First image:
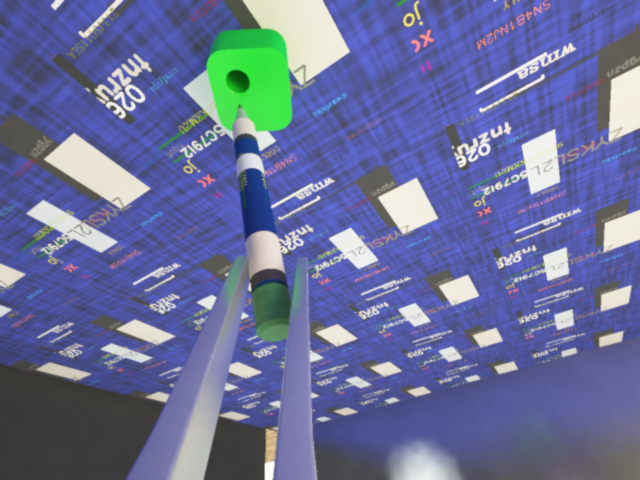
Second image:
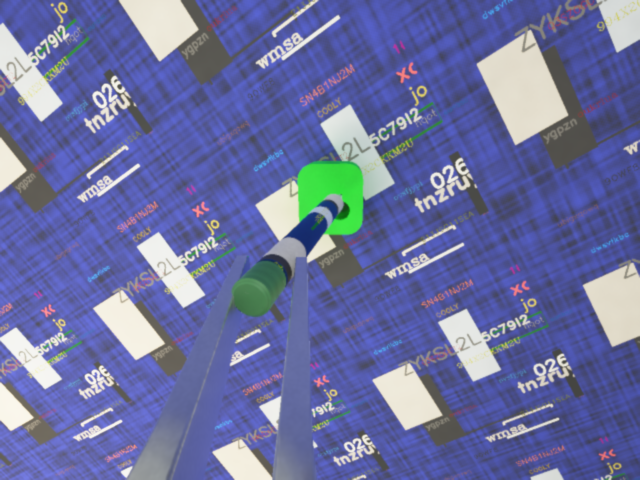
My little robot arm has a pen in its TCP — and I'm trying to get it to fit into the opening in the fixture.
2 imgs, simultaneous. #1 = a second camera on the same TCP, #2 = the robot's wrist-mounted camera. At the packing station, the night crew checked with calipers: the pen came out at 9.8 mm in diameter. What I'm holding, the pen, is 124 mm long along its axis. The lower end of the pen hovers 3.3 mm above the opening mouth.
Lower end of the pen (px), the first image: (239, 105)
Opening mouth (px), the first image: (237, 82)
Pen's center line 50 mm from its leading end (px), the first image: (249, 162)
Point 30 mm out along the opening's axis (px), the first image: (233, 114)
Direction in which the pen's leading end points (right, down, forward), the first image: [-0.23, -0.70, 0.67]
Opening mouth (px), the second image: (340, 210)
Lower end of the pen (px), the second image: (341, 194)
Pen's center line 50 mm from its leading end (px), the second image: (321, 217)
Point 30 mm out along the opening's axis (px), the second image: (338, 222)
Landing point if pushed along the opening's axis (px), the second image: (341, 193)
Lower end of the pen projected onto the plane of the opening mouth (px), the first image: (240, 101)

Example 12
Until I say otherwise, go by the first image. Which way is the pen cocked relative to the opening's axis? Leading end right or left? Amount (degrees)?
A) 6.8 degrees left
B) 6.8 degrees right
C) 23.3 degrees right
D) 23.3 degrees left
A

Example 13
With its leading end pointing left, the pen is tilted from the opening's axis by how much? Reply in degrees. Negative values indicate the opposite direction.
6.8

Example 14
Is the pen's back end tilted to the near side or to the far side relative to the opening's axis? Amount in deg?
Near side, 4.3 degrees

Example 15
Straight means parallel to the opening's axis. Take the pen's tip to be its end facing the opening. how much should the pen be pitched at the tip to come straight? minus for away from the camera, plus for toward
+4.3°

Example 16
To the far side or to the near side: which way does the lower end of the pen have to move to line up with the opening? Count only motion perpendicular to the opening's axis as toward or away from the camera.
Near side

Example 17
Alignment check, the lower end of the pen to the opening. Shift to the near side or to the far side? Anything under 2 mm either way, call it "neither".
Near side
